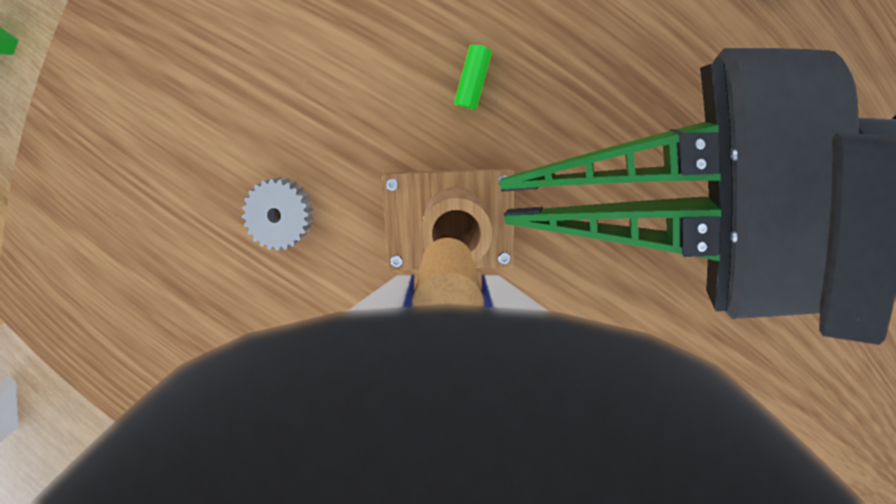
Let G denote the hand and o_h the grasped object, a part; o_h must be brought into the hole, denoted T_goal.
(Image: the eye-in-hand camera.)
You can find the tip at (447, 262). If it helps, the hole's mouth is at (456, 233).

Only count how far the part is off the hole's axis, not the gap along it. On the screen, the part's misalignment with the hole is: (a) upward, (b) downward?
(b) downward
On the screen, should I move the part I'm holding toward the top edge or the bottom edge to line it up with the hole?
top
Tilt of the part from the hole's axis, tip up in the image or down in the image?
up
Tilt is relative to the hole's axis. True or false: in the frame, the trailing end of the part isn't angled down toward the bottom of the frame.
False
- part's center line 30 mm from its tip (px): (447, 294)
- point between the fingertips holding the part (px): (448, 294)
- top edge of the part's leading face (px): (447, 238)
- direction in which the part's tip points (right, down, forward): [0.00, -0.33, 0.94]
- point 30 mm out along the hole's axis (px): (457, 251)
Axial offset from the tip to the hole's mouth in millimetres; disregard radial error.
Can't tell exactly when looking along the axis: roughly 16 to 37 mm. A look from the side would help.
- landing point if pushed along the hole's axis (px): (447, 244)
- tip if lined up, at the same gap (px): (457, 249)
